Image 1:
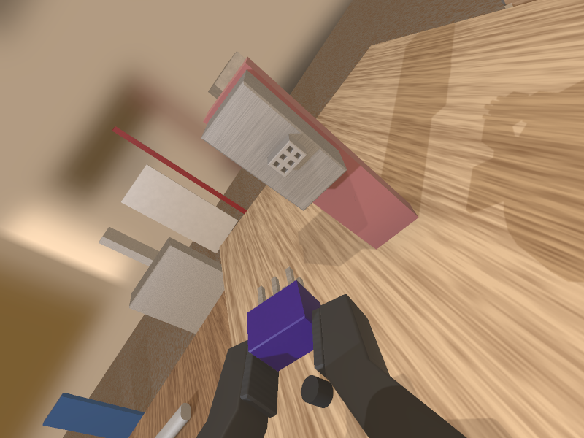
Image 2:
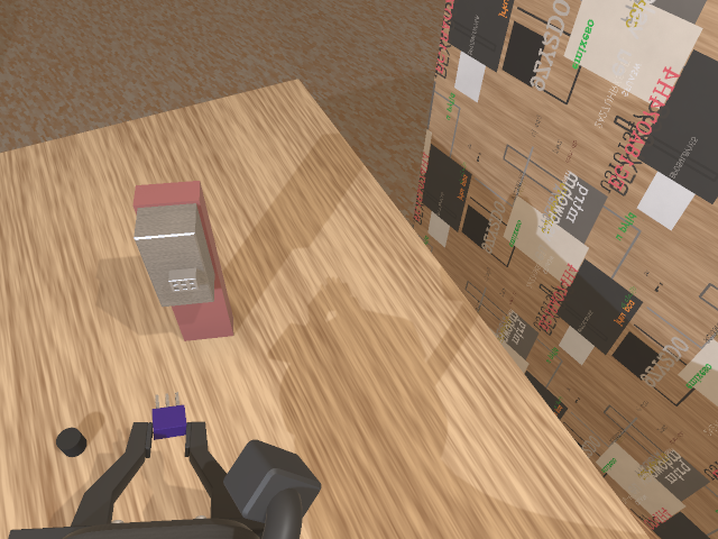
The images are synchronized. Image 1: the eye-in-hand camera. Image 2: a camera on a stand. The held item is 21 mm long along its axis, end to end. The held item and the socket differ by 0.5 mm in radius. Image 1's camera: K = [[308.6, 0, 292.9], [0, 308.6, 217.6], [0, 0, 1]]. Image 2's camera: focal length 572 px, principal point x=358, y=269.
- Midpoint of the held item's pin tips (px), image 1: x=280, y=283
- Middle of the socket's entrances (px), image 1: x=287, y=160
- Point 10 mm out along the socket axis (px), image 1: x=288, y=169
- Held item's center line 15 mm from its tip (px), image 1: x=286, y=324
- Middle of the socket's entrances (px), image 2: x=184, y=285
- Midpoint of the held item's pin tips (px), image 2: x=166, y=396
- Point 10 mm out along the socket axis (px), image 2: x=183, y=298
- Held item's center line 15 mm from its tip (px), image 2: x=169, y=421
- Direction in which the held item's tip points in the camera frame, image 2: [-0.28, -0.74, 0.60]
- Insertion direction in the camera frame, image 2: [-0.15, -0.77, 0.62]
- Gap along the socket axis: 78.2 mm
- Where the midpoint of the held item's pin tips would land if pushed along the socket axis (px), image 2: x=174, y=283
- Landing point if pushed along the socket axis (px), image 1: x=275, y=163
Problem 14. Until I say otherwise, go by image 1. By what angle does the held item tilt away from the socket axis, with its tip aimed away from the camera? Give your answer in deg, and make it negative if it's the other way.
6
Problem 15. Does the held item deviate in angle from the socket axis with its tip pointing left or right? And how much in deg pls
5° left
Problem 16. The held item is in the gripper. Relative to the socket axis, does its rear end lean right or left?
Right
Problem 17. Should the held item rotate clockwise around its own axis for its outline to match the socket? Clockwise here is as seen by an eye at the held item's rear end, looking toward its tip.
No
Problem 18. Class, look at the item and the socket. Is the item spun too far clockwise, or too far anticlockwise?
clockwise
